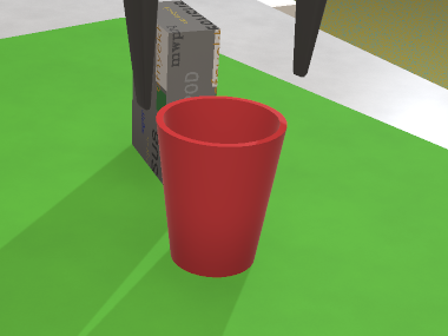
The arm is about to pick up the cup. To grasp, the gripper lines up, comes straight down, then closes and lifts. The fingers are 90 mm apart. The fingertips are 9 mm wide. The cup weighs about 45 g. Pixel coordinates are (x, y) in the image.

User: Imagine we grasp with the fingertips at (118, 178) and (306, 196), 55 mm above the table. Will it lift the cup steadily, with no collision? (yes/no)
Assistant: no
